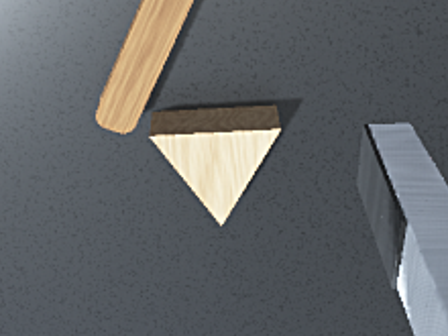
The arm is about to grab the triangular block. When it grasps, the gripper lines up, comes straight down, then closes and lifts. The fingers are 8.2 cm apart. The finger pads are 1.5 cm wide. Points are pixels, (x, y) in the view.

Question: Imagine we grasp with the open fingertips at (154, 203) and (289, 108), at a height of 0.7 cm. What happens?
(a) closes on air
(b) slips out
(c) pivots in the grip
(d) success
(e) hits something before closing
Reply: d
